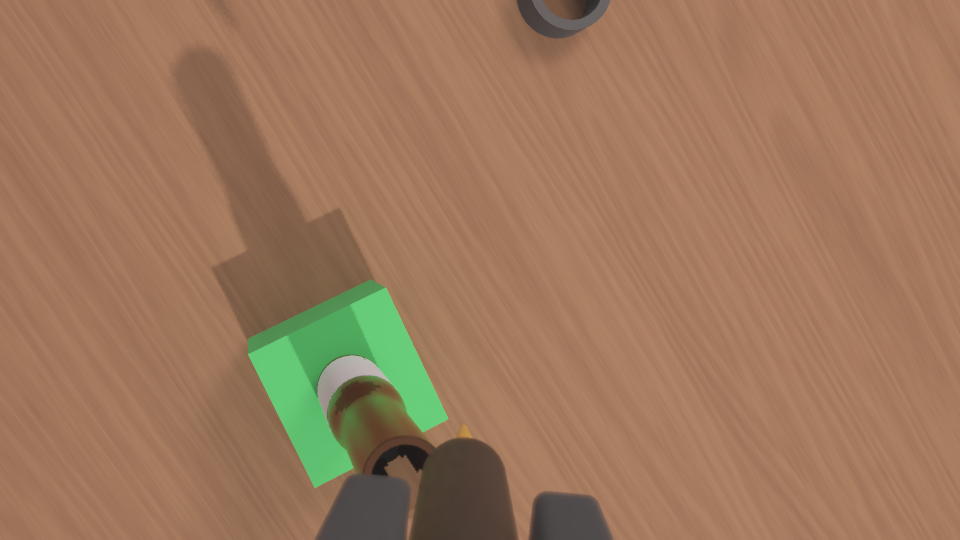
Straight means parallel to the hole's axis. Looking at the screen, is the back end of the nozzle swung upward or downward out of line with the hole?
upward
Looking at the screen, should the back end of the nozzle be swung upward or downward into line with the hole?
downward
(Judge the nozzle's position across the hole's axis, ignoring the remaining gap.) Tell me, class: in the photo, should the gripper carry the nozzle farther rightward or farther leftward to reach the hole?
It should carry it farther leftward.
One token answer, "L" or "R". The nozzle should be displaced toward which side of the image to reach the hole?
L
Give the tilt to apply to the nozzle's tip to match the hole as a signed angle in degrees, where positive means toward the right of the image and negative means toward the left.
-12°
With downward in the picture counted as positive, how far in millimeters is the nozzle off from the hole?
-11.8 mm
